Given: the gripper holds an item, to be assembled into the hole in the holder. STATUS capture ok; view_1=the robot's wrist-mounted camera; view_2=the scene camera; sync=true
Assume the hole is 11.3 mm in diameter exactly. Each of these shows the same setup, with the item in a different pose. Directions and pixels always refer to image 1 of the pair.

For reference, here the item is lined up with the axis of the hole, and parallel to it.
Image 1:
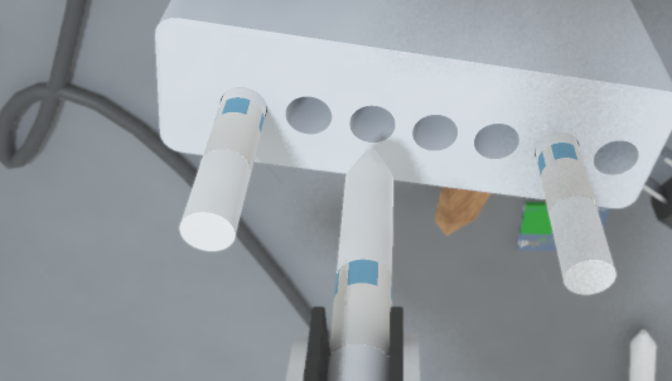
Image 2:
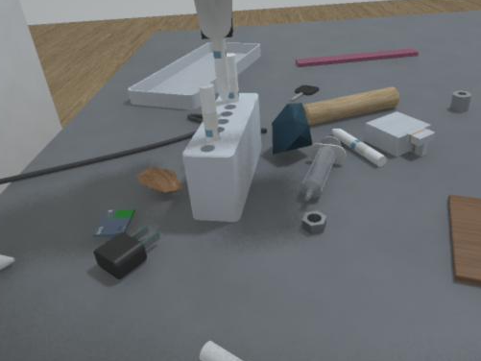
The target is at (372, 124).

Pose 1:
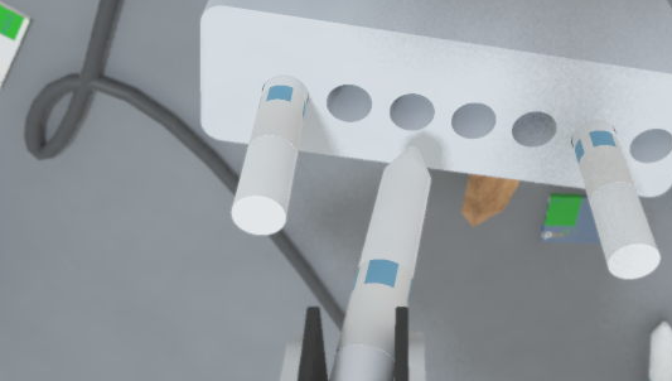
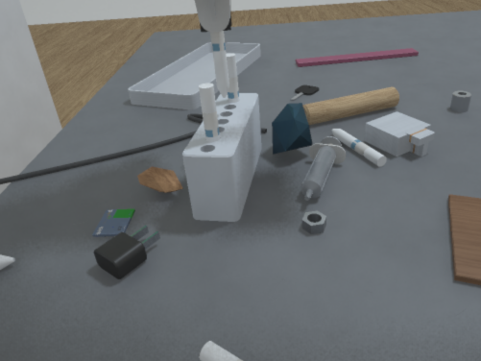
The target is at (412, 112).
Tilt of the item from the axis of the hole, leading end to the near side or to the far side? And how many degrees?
1° to the near side
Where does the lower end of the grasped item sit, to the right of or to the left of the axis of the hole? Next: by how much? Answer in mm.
0.1 mm right
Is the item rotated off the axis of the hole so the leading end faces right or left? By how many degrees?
9° right
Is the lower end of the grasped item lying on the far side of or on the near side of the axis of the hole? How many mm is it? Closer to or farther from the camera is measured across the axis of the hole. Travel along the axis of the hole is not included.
0.0 mm

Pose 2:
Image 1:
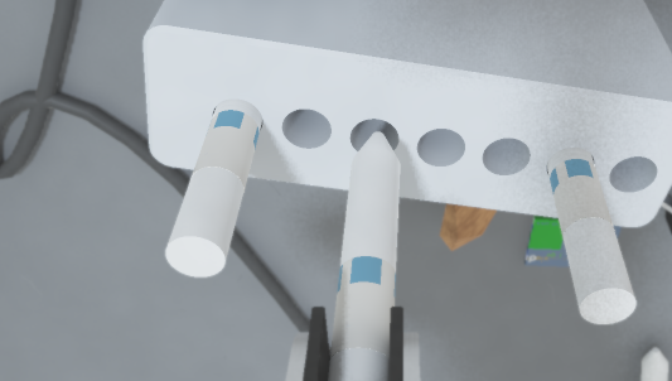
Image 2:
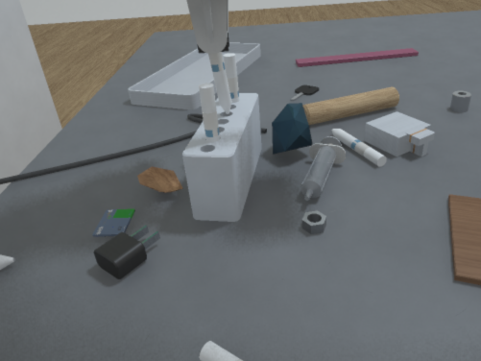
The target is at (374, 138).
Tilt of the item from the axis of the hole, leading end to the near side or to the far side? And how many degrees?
6° to the near side
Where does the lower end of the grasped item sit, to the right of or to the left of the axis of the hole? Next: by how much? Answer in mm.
0.8 mm right
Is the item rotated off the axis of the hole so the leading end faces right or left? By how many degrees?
1° right
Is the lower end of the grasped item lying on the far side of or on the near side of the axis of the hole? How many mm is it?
1.5 mm to the near side

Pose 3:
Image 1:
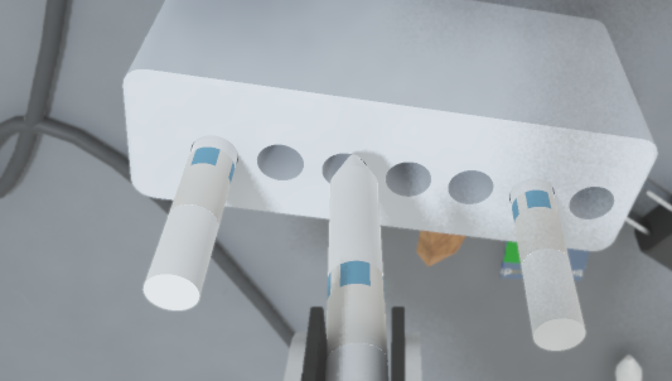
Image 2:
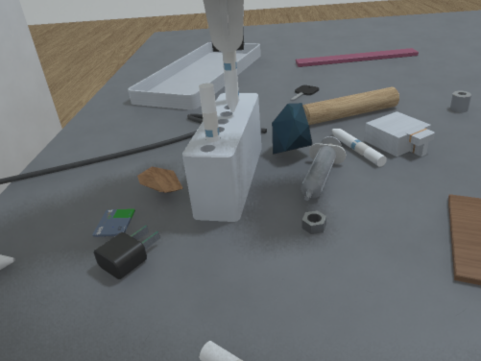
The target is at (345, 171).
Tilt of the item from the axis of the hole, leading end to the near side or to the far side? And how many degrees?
2° to the far side
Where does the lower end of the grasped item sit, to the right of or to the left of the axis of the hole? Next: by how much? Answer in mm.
1.8 mm right
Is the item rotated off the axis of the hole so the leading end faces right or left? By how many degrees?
3° left
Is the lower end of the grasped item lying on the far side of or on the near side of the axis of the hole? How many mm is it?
6.4 mm to the near side
